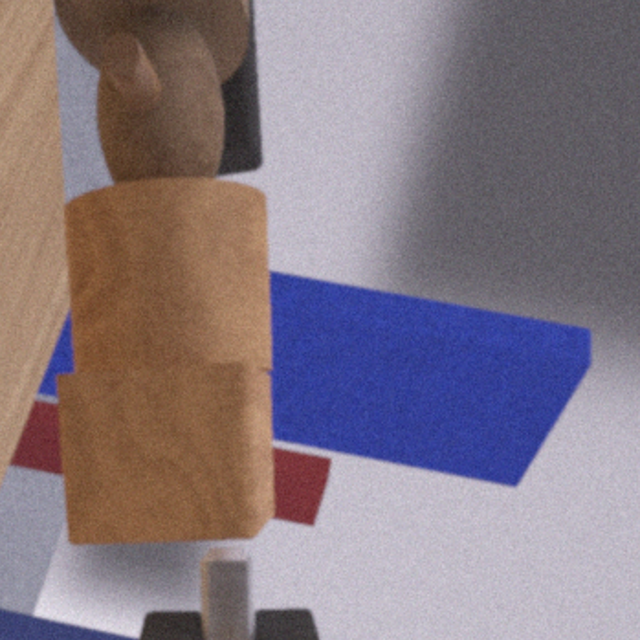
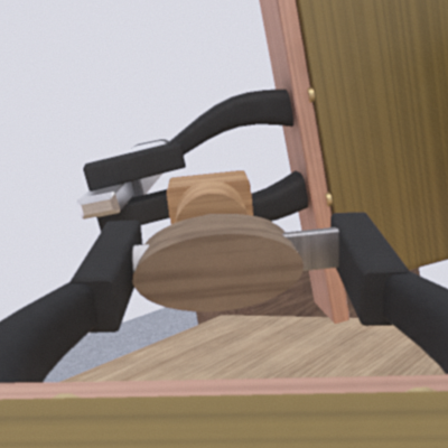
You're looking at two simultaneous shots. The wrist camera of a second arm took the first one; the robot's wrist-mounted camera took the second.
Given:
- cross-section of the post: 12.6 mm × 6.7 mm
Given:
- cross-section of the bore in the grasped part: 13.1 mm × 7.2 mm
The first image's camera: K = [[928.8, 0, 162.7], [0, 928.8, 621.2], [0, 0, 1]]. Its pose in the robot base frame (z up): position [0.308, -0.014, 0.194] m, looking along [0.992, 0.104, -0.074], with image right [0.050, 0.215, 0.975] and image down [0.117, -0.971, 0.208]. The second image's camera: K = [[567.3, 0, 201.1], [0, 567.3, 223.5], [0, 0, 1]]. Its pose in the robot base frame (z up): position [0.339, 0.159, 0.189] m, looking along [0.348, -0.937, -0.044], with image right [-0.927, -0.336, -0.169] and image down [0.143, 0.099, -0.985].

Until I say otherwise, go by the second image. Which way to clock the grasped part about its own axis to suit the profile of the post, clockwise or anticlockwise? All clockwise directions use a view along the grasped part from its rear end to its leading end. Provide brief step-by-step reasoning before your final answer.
Across its leading end, its midline runs from [171, 204] to [247, 196]
Matched to the post, that would run from [172, 208] to [247, 192]
So it's rolled about 7° clockwise
So: anticlockwise

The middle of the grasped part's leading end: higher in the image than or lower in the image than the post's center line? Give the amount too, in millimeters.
higher, 3.4 mm

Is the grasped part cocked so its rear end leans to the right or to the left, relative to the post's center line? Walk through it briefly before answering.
Leading end at [209, 200]
50 mm back along its center line: [216, 260]
If it were straight, that would be at [186, 261]
The difference has a component of 29.9 px to the right
At about 4.85 px/mm, that's 29.9 / 4.85 = 6.2 mm
Its rear end leans asin(6.2 / 50) = 7° that way, so its leading end points to the left
So: right

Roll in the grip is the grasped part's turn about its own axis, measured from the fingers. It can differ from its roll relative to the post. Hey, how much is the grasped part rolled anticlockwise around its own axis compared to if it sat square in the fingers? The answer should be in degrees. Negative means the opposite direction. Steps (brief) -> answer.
Across its leading end, its midline runs from [171, 204] to [247, 196]
Square in the fingers, that would run from [171, 202] to [247, 198]
So it's rolled about 3° anticlockwise
So: 3

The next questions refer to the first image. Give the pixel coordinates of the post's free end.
[226, 547]

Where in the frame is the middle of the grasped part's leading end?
[180, 529]

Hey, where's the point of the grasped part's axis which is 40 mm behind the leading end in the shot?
[158, 62]

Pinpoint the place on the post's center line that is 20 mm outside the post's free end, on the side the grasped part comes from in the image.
[223, 391]

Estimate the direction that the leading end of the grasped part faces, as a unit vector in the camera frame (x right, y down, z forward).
[0.05, 0.98, 0.19]

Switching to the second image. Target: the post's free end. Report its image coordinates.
[96, 207]

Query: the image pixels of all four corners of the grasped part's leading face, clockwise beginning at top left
[168, 177], [245, 169], [249, 223], [174, 230]

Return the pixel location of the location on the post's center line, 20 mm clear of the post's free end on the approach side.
[75, 227]

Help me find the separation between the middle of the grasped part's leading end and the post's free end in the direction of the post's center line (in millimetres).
1.5 mm

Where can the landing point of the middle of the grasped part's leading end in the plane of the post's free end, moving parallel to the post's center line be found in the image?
[210, 199]

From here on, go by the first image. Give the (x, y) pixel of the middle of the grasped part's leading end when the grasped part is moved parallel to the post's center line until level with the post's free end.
[181, 545]
